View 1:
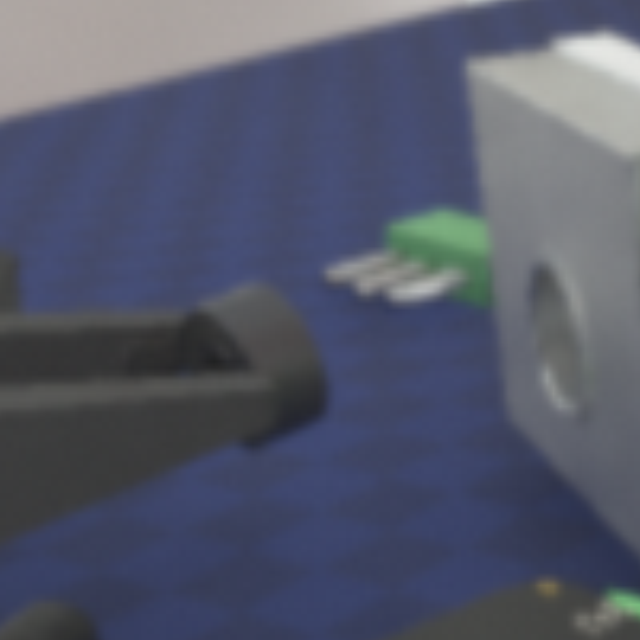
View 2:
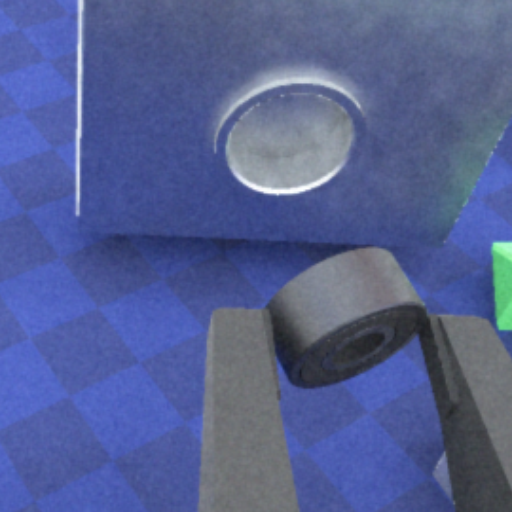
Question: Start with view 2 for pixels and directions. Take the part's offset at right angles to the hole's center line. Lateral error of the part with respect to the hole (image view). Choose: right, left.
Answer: Right
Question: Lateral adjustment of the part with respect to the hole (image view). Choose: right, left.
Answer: Left
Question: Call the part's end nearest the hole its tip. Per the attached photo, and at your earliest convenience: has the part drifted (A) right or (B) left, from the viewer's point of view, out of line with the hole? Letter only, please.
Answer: A
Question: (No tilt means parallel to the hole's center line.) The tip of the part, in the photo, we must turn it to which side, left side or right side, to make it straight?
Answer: right
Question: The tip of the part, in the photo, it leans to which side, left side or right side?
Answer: left
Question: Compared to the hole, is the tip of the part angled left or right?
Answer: Left.
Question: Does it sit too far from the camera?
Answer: No.
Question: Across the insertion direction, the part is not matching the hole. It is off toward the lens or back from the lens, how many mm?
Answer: Toward the lens, 5.1 mm.
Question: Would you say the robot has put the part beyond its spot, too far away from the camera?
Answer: No
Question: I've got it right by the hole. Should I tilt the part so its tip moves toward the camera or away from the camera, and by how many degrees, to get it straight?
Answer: Tip away from the camera, 13°
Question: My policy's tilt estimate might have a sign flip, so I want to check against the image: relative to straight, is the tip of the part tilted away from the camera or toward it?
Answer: The tip is tilted toward the camera.
